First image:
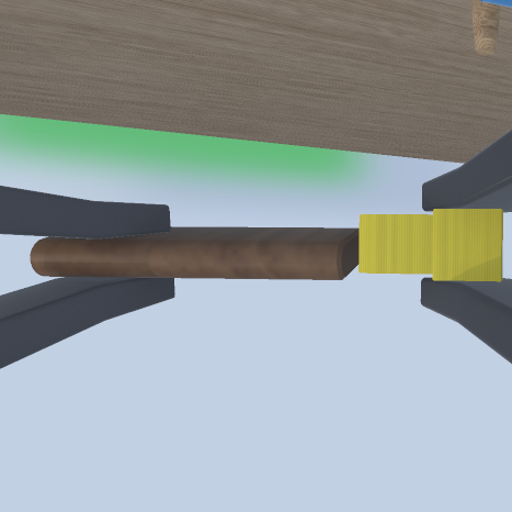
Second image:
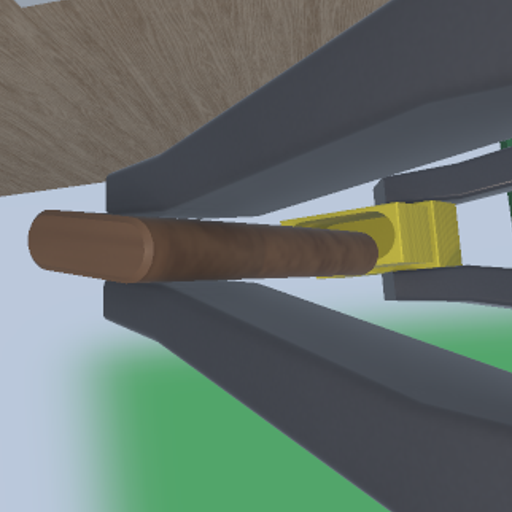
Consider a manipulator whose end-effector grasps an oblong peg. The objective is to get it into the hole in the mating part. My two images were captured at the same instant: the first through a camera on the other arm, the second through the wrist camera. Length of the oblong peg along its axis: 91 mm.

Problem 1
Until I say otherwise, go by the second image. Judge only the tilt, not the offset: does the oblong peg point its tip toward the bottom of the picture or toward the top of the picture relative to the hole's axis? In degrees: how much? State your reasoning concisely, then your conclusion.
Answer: Tip at (324, 250)
50 mm back along its center line: (216, 247)
If it were straight, that would be at (211, 247)
The difference has a component of 0.1 px toward the top of the picture
At about 4.52 px/mm, that's 0.1 / 4.52 = 0.0 mm
Its tail end leans asin(0.0 / 50) = 0° that way
=> 0°
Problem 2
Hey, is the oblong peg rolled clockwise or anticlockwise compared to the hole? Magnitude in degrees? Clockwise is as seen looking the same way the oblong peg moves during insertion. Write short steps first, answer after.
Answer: Across its tip, its midline runs from (322, 267) to (325, 232)
Matched to the hole, that would run from (326, 267) to (322, 233)
So it's rolled about 12° clockwise
=> Clockwise, 12°
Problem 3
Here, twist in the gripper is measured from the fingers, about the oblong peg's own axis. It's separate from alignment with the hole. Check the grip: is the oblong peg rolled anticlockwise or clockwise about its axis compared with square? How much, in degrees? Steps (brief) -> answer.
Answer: Across its tip, its midline runs from (322, 267) to (325, 232)
Square in the fingers, that would run from (324, 267) to (324, 232)
So it's rolled about 4° clockwise
=> Clockwise, 4°
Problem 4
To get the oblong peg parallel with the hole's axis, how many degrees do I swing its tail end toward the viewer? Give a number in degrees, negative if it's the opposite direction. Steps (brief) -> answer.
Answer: If it were straight, the oblong peg would be seen about 29° from end-on
It's seen about 28° from end-on
Its tail end leans 29 - 28 = 1° toward the viewer, so its tip points away from the viewer
=> -1
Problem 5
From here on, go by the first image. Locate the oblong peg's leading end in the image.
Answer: (354, 252)
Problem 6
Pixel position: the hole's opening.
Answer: (374, 243)
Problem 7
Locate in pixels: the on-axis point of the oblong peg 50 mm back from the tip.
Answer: (196, 250)
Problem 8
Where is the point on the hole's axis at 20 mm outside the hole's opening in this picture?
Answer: (310, 242)
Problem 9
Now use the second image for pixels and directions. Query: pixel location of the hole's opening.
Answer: (337, 240)
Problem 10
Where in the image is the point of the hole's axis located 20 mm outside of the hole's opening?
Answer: (299, 238)
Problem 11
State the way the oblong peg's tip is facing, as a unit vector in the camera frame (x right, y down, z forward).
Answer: [0.63, 0.02, 0.77]
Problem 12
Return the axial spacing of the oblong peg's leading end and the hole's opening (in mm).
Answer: 6.4 mm
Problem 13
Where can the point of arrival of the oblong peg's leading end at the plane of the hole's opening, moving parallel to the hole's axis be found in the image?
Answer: (335, 250)
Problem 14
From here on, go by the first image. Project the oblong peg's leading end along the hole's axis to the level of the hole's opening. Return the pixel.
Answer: (375, 252)
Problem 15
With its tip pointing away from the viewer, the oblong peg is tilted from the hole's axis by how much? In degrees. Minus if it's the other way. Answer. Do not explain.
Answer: 2
